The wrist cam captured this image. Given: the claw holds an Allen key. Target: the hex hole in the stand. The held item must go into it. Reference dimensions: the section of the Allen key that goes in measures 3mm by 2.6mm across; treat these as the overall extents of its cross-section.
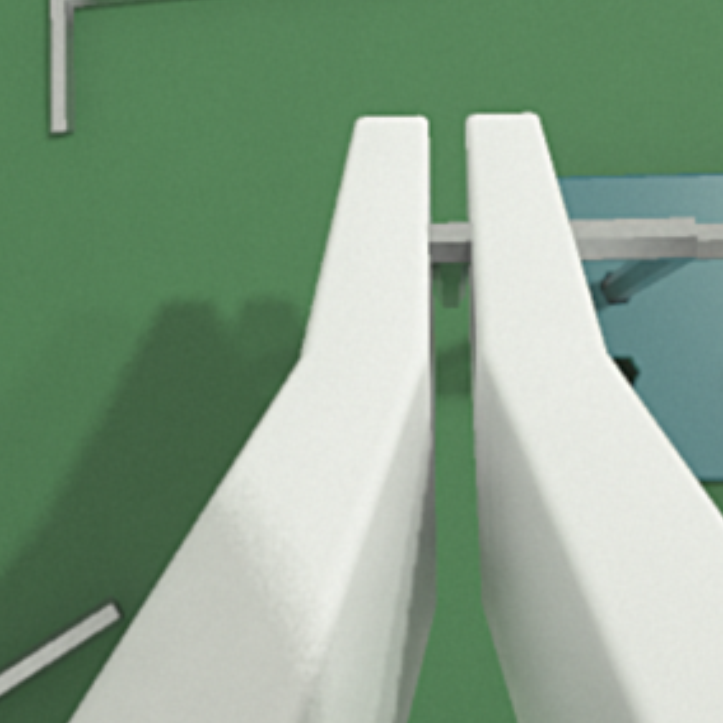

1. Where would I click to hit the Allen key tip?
(450,295)
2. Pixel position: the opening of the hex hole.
(622,372)
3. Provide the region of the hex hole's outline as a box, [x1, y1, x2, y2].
[606, 357, 638, 388]
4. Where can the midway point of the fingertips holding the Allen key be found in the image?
(449,233)
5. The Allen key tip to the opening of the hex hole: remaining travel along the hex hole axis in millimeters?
Hard to tell when looking along the axis: roughly 5 to 21 mm. A look from the side would settle it.
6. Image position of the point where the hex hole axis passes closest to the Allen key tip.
(633,371)
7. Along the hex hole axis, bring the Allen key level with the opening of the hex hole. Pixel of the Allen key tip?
(450,301)
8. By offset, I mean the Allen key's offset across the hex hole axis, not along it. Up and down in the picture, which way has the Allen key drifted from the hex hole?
Up
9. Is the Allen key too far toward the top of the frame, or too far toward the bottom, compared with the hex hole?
Too far toward the top
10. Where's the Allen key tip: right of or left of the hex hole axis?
left
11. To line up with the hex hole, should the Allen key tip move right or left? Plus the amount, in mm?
right, 18 mm
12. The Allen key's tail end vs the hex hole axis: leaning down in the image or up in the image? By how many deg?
0°
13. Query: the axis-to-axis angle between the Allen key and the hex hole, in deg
0°
